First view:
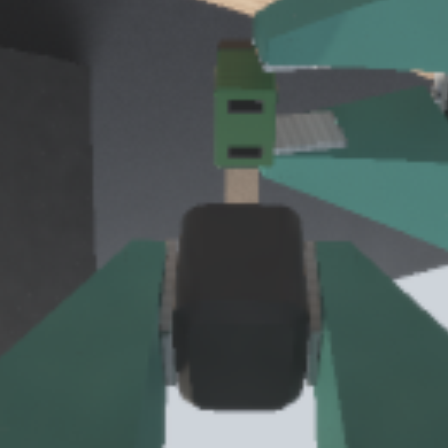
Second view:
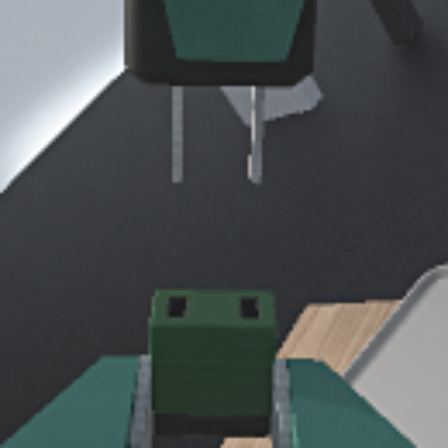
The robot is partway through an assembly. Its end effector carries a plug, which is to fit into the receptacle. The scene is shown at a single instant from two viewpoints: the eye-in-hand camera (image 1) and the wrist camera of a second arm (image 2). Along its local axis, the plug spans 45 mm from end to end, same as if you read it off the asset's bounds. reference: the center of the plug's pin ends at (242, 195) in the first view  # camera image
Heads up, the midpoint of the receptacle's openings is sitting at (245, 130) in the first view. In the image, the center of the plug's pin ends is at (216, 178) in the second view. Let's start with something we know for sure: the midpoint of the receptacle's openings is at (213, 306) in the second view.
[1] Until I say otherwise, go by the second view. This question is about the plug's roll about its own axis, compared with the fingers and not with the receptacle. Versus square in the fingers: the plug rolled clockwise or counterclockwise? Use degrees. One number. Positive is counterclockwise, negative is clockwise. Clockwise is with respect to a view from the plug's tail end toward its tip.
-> 0
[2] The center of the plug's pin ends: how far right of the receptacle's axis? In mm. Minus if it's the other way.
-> 0.0
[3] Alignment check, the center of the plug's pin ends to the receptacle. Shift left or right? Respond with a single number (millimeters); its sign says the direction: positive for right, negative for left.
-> 0.0
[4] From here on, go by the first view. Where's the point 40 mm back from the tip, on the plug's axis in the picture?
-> (240, 345)
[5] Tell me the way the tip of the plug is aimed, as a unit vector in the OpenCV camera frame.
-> [-0.02, -0.71, 0.71]
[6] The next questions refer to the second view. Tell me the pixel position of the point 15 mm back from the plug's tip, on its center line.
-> (218, 89)
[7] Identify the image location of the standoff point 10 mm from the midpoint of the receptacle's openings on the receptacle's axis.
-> (214, 254)
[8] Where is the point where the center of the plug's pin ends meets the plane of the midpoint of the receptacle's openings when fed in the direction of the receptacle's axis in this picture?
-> (213, 305)
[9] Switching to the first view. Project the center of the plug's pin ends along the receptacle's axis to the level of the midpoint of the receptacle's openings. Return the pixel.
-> (242, 130)
